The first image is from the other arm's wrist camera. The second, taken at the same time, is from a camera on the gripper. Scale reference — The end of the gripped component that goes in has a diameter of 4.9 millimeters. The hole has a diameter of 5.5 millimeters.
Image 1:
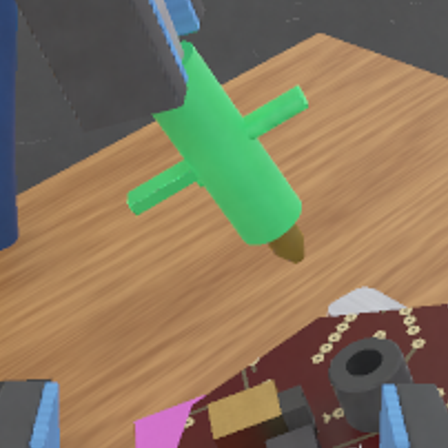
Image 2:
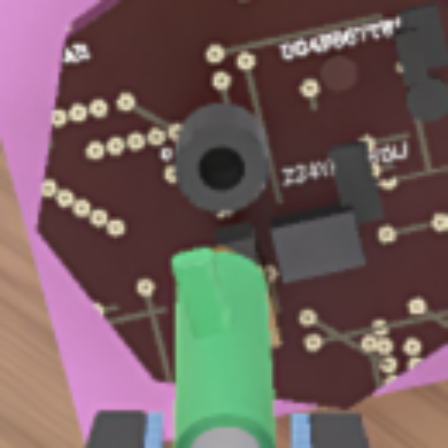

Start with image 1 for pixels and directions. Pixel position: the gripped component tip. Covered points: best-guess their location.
[298, 258]

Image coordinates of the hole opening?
[364, 362]

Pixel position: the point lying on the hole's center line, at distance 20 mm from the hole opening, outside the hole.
[320, 256]

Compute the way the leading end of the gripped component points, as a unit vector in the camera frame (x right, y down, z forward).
[0.51, 0.74, 0.43]

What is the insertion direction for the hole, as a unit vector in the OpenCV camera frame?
[0.34, 0.81, 0.47]

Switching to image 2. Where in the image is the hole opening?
[221, 168]

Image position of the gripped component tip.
[221, 253]

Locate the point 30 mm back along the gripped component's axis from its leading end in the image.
[224, 420]

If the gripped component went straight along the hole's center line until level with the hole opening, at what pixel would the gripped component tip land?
[222, 192]

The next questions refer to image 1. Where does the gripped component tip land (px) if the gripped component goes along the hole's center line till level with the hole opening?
[344, 366]

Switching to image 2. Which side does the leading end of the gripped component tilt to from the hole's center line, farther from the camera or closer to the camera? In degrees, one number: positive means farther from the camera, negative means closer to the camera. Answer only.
-11

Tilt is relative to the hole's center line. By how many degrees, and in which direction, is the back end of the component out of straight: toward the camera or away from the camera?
11°, away from the camera

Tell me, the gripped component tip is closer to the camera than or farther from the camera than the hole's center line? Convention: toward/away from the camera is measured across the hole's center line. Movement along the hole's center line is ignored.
farther

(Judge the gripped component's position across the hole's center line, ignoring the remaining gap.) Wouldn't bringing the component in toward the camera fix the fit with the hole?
Yes

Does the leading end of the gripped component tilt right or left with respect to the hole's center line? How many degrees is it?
left, 1°

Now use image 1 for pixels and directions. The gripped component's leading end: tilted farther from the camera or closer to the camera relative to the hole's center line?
closer

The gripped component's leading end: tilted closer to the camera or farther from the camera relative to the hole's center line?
closer
